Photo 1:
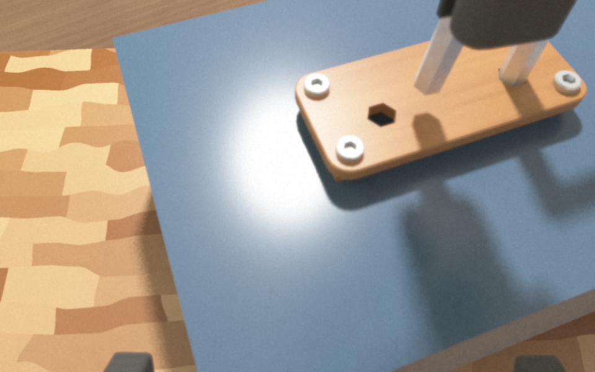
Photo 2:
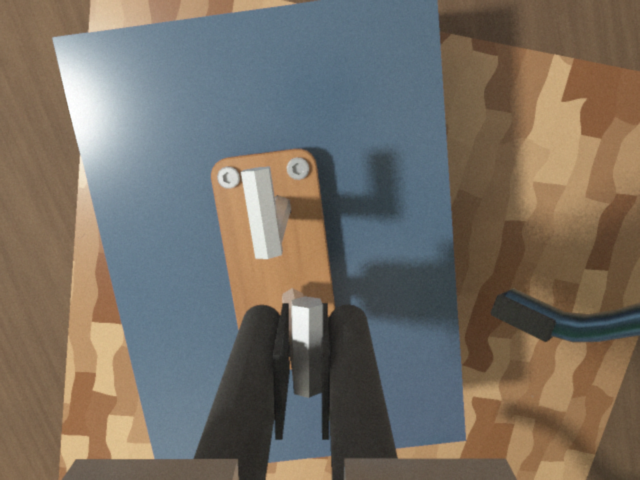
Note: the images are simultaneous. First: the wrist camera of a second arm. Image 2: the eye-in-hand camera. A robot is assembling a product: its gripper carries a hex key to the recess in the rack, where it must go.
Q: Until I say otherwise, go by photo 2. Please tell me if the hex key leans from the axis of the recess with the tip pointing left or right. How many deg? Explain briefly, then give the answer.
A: Tip at (292, 298)
50 mm back along its center line: (308, 382)
If it were straight, that would be at (280, 386)
The difference has a component of 27.5 px right
At about 4.83 px/mm, that's 27.5 / 4.83 = 5.7 mm
Its rear end leans asin(5.7 / 50) = 7° that way, so its tip points left
Final answer: Left, 7 degrees
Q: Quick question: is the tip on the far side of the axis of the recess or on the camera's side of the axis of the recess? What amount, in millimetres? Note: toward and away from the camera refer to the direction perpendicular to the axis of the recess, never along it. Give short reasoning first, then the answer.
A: Photo 2: tip at (292, 298), recess at (296, 320)
Photo 1: tip at (427, 84), recess at (381, 114)
Let g be the gap along the axis, d the offset away from photo 2's camera, and s the offset to the right in photo 2
s ≈ -1.9 mm
In photo 2 it looks -6.2 mm out along the axis: 0.4 g + 0.92 d + 0.01 s = -6.2
In photo 1 it looks 8.8 mm out along the axis: 0.65 g - 0.28 d - 0.71 s = 8.8
Solving: g = 7.2 mm, d = -9.9 mm
Final answer: Camera's side, 9.9 mm
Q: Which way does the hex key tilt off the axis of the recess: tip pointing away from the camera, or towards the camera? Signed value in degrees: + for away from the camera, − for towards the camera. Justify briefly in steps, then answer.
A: Tip at (292, 298)
50 mm back along its center line: (308, 382)
If it were straight, that would be at (280, 386)
The difference has a component of 6.2 px towards the camera
At about 4.33 px/mm, that's 6.2 / 4.33 = 1.4 mm
Its rear end leans asin(1.4 / 50) = 2° that way, so its tip points away from the camera
Final answer: +2
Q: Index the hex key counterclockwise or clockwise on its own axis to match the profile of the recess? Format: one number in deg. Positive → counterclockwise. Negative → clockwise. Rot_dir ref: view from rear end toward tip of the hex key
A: +7
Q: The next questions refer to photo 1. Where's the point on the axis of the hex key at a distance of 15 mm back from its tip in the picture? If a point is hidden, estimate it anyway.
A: (447, 40)
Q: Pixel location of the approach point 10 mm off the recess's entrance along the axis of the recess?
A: (388, 86)
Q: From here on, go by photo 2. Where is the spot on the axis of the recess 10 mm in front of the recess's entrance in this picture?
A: (294, 333)
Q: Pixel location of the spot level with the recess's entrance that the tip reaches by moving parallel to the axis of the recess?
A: (293, 290)
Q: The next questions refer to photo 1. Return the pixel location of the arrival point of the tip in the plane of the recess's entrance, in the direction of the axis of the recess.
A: (420, 105)
